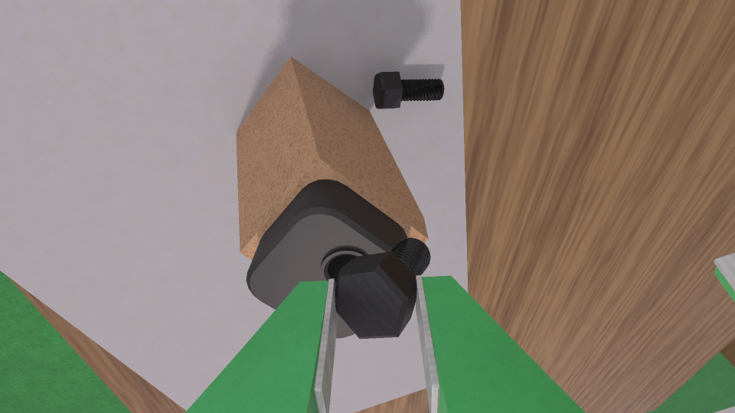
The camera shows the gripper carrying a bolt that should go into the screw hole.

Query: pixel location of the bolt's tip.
(413, 254)

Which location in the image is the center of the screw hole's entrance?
(347, 272)

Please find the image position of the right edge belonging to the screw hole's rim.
(366, 272)

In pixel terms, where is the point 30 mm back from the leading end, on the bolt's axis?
(377, 293)

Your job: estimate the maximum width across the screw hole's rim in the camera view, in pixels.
39 px

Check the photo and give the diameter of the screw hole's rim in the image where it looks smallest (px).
31 px

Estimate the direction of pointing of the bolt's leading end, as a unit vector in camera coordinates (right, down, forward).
[0.40, -0.23, 0.89]

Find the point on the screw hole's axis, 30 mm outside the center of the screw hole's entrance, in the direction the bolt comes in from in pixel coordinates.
(341, 341)

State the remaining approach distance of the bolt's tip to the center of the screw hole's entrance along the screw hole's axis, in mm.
3.6 mm

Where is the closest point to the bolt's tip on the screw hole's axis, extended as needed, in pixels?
(346, 279)

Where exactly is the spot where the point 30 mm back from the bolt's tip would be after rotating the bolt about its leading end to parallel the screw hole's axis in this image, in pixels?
(423, 324)

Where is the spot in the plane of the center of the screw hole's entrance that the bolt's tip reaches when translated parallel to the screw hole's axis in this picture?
(412, 248)

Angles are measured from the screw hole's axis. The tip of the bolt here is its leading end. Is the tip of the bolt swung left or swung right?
It's swung right.

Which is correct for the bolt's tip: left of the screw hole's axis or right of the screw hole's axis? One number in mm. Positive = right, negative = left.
21.9

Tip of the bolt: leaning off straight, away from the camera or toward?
Away

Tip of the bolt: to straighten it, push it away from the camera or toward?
Toward

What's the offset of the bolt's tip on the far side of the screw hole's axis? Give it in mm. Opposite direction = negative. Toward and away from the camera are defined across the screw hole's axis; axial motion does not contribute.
-9.4

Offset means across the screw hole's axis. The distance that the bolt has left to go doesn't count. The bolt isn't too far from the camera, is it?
No, it isn't.
